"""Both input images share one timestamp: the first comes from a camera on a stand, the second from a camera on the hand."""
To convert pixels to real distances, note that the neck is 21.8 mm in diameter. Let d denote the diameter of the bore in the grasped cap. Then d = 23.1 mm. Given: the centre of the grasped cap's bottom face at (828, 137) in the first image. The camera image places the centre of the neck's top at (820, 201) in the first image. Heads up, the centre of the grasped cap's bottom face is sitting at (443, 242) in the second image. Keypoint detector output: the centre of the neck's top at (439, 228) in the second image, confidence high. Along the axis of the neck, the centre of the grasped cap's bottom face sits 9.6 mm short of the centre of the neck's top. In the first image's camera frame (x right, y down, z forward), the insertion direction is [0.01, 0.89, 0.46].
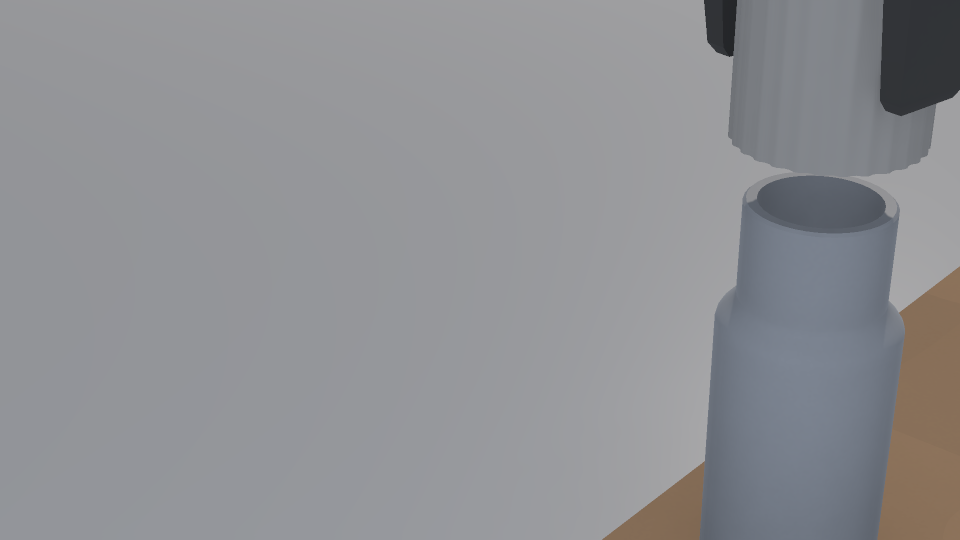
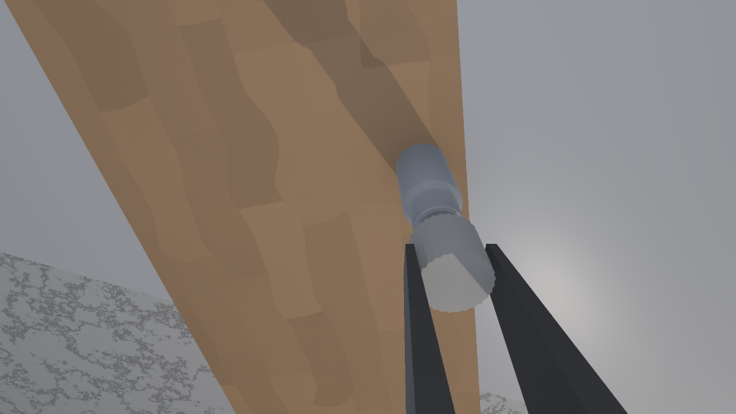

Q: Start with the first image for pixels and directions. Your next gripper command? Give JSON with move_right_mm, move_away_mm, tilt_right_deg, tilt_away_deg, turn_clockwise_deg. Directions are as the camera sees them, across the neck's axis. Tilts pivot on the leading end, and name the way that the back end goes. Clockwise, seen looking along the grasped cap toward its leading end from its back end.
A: {"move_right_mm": -0.1, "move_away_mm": -0.1, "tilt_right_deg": 0, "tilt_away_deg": 0, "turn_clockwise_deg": 0}
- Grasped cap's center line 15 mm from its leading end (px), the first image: (838, 33)
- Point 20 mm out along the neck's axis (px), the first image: (834, 66)
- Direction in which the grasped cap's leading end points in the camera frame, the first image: [0.01, 0.89, 0.45]
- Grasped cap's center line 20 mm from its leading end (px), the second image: (453, 275)
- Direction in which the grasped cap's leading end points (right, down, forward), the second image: [0.00, -0.51, 0.86]
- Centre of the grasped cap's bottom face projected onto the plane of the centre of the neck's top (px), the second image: (439, 229)
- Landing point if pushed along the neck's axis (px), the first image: (821, 200)
